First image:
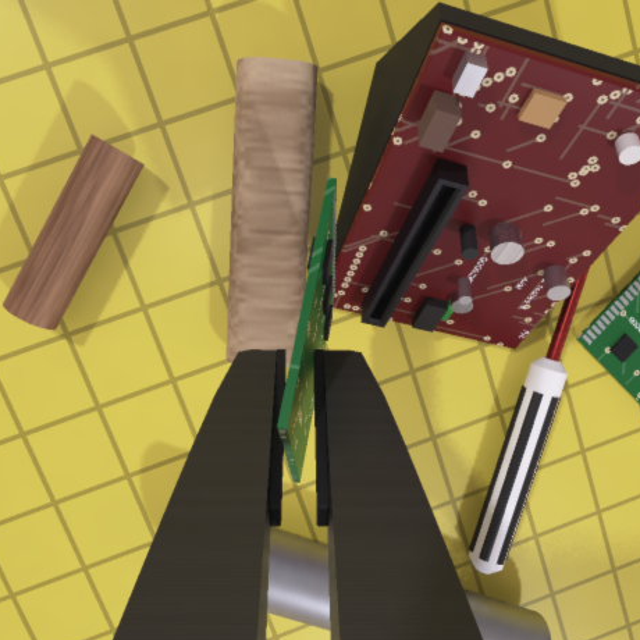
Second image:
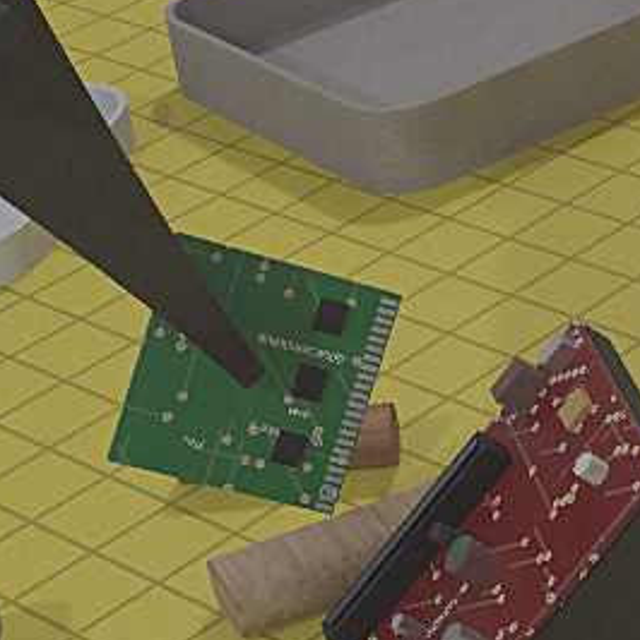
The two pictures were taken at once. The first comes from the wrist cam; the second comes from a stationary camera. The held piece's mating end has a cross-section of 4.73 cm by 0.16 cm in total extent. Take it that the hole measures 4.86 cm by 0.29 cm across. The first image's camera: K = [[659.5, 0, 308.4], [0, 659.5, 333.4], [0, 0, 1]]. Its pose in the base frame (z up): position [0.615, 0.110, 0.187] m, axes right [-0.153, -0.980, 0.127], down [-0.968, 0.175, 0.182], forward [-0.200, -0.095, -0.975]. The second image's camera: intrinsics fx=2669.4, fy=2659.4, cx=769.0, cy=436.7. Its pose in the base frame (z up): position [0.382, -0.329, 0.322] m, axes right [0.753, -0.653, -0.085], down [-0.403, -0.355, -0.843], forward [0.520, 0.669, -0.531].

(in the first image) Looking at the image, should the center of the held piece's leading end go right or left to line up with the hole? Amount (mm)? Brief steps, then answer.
Leading end at (332, 243), hole at (408, 262)
Gap along the axis ≈ 13.0 mm
Pushed straight in, it lands at (334, 202)
Its miss has a component of 74.1 px left
Scale that way ≈ 4.28 px/mm
Offset = 74.1 / 4.28 = 17.3 mm
=> Right, 17.3 mm
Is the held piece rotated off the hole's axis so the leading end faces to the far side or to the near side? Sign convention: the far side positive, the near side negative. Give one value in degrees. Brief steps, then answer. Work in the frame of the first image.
If it were straight, the held piece would be seen about 45° from end-on
It's seen about 60° from end-on
Its rear end leans 60 - 45 = 15° to the far side, so its leading end points to the near side
=> -15
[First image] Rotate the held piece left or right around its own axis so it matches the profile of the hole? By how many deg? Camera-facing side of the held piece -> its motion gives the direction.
Right, 15 degrees
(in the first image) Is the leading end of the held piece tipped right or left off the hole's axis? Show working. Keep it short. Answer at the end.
Leading end at (332, 243)
30 mm back along its center line: (306, 376)
If it were straight, that would be at (324, 359)
The difference has a component of 20.1 px left
At about 5.24 px/mm, that's 20.1 / 5.24 = 3.8 mm
Its rear end leans asin(3.8 / 30) = 7° that way, so its leading end points right
=> Right
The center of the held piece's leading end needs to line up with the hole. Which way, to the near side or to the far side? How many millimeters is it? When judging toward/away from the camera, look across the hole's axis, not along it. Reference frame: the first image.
Far side, 19.3 mm
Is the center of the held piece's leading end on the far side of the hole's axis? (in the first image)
No
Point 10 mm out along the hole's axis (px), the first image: (409, 293)
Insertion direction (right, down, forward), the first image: [0.07, -0.79, 0.61]
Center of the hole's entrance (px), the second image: (401, 536)
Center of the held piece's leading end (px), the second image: (366, 405)
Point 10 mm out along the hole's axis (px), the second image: (361, 514)
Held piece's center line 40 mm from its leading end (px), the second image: (175, 355)
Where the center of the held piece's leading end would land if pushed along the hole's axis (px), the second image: (417, 434)
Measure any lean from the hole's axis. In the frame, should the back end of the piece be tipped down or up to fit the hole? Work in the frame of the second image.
up
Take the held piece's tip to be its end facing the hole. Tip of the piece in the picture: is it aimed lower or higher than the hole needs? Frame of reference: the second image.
higher
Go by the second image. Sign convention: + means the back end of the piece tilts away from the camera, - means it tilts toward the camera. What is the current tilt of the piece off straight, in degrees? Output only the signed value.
+8
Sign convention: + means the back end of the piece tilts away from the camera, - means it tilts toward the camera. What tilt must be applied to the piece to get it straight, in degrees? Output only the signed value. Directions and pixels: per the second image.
-8
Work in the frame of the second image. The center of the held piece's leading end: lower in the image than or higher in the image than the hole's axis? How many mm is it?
Higher, 19.6 mm
